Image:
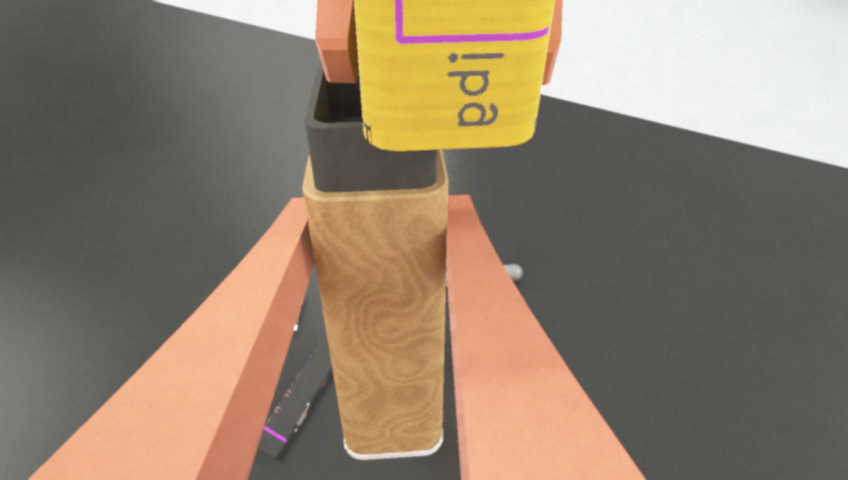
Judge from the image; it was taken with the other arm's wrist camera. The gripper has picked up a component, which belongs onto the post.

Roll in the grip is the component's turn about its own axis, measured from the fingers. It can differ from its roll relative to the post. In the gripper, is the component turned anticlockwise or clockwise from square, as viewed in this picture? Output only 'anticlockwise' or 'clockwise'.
anticlockwise
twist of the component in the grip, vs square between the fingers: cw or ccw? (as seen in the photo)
ccw
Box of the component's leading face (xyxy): [362, 53, 542, 153]
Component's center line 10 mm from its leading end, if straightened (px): [440, 44]
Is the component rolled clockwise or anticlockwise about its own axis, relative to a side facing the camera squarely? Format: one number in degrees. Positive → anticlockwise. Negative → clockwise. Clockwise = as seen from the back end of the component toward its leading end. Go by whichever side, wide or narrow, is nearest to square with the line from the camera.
7.4
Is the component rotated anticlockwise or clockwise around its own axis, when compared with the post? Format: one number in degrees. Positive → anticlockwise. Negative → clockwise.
1.2
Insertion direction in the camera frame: [0.01, 0.80, 0.60]
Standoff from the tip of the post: 1.6 mm
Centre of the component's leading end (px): [440, 95]
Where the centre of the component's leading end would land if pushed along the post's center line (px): [439, 103]
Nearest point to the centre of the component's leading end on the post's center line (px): [371, 81]
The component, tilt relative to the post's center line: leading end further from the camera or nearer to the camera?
Further
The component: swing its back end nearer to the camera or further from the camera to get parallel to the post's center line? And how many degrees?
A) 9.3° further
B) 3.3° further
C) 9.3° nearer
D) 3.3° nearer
B
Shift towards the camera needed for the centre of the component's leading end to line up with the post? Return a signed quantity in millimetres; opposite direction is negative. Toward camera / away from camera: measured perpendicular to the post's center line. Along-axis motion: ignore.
-8.1
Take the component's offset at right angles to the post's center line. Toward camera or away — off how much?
8.1 mm toward the camera.
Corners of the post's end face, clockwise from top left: [318, 62], [425, 58], [439, 123], [302, 129]
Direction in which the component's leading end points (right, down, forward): [-0.01, 0.76, 0.65]
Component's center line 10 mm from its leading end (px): [441, 45]
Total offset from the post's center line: 16.2 mm
